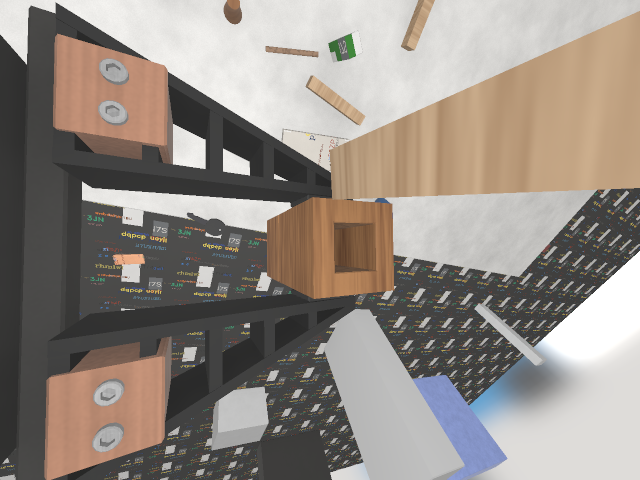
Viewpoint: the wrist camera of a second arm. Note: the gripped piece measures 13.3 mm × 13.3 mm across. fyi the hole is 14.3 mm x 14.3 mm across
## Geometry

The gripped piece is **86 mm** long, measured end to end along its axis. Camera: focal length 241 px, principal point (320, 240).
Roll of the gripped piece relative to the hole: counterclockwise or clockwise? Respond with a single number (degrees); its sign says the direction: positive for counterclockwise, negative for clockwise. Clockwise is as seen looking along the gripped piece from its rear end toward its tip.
+8

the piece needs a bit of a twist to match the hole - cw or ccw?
cw

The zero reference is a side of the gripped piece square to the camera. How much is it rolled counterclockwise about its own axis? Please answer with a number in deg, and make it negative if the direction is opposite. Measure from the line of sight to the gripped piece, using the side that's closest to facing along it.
-9

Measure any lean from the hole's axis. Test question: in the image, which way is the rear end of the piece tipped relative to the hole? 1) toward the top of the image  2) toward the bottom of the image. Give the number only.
2

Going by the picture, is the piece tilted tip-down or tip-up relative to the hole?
tip-up

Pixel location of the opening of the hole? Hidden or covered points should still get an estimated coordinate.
(356, 247)

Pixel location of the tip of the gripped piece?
(351, 174)

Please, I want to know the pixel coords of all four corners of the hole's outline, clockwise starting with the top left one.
(334, 222), (375, 223), (376, 270), (335, 272)

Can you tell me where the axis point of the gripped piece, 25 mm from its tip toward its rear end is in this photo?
(421, 160)

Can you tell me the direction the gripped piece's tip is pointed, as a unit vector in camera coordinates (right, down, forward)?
[-0.42, -0.13, 0.90]

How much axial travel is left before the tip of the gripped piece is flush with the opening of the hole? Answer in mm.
2 mm

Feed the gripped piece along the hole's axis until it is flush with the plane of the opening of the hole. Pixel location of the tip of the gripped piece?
(348, 176)

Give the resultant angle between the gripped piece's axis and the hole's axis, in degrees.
10
